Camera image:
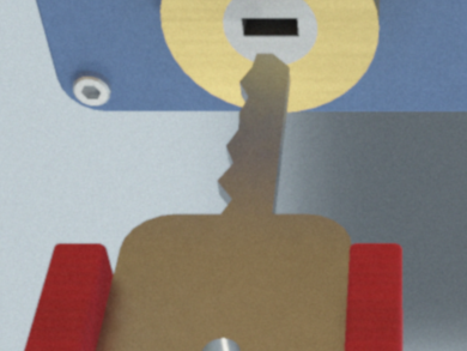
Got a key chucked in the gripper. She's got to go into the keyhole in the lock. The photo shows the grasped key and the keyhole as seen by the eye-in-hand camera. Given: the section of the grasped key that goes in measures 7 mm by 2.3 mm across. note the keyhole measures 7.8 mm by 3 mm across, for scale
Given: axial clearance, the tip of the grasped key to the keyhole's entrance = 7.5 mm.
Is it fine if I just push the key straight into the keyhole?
Yes. It's lined up and straight, so guide it straight in.
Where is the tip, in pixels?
(265, 60)
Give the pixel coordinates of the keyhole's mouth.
(270, 27)
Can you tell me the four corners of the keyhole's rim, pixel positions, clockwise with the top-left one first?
(241, 17), (297, 17), (299, 36), (243, 36)
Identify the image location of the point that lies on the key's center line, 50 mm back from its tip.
(225, 347)
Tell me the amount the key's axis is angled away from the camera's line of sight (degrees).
37.0 deg
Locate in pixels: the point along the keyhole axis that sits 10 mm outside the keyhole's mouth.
(264, 71)
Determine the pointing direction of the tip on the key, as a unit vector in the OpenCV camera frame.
[0.00, -0.74, 0.68]
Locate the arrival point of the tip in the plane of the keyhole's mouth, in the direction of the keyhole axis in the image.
(269, 27)
